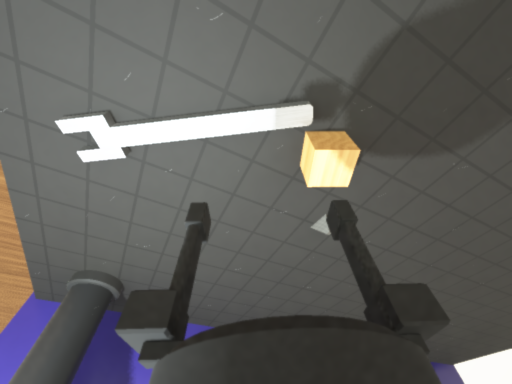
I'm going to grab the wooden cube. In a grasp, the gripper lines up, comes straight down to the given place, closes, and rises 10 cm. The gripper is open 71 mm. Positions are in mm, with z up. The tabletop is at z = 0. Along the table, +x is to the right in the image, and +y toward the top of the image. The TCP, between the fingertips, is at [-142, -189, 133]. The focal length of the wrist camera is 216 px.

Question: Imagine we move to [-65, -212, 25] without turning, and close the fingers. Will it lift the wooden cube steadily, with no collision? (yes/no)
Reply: yes

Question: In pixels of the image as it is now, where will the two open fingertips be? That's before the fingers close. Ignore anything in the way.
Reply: [299, 156] and [366, 155]

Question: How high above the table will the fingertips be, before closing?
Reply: 25 mm

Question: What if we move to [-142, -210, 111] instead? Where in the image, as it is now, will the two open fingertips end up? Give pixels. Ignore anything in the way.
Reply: [217, 213] and [313, 211]

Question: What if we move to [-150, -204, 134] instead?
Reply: [200, 231] and [311, 229]

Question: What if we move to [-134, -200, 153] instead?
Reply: [222, 252] and [348, 249]

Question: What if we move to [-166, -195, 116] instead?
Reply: [178, 202] and [283, 201]
